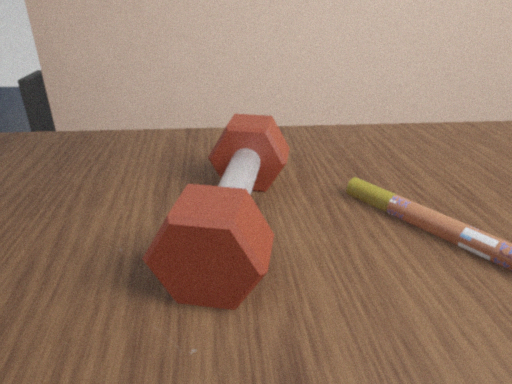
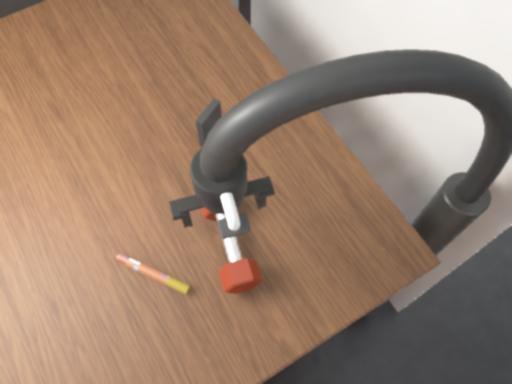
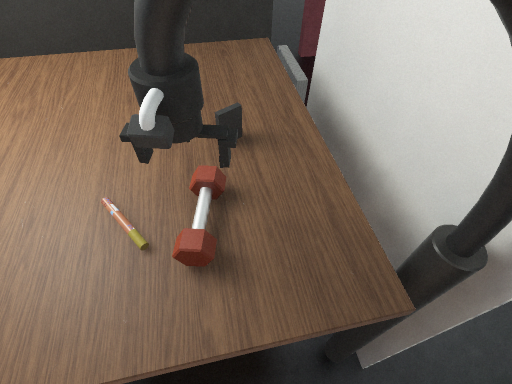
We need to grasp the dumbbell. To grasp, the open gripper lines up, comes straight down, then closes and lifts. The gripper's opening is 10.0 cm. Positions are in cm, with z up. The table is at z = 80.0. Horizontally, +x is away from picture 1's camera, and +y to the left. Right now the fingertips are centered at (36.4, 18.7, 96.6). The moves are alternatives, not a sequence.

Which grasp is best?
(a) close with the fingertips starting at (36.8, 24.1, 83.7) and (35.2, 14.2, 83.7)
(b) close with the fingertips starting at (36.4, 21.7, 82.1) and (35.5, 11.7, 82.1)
(b)
